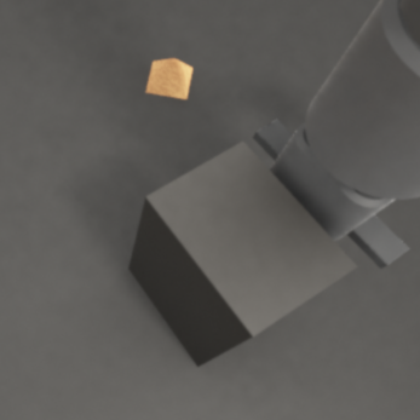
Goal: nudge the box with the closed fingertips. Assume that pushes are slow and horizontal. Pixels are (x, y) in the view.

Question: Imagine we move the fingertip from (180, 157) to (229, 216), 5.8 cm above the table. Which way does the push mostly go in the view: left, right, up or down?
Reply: down

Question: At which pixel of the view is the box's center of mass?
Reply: (217, 268)

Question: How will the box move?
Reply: It slides, and turns clockwise by about 15° (seen from above).
